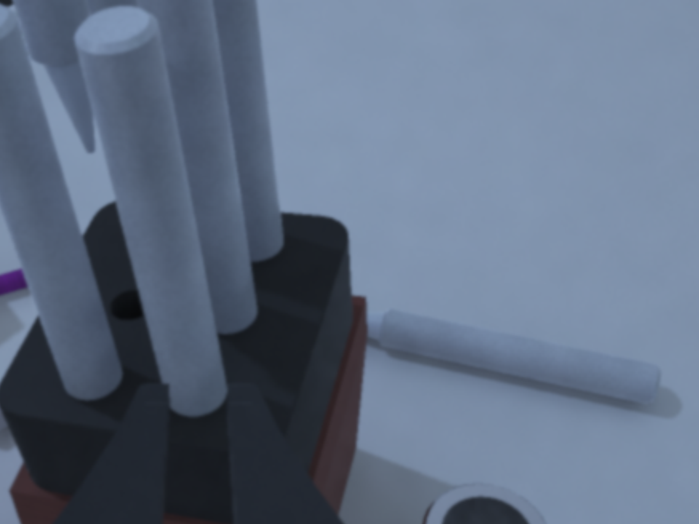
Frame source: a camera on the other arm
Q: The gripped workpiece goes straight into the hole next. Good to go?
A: Yes. It's lined up and straight, so guide it straight in.

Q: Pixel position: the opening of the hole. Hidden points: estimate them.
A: (131, 304)

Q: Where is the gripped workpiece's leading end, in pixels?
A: (90, 150)

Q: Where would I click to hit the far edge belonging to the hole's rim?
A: (127, 290)

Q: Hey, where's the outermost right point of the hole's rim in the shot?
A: (152, 299)

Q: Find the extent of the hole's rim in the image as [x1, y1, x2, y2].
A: [109, 289, 152, 320]

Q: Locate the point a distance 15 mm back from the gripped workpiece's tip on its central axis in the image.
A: (70, 75)

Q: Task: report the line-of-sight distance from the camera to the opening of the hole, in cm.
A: 20.8 cm

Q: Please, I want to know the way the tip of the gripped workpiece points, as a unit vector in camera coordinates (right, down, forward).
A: [0.14, 0.67, 0.73]

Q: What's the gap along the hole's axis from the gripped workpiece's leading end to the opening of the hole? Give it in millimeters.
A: 37.5 mm

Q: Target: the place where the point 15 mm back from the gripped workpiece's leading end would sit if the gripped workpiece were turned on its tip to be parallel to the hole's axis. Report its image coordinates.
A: (70, 75)

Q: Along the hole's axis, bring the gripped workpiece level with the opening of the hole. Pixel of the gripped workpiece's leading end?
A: (131, 304)
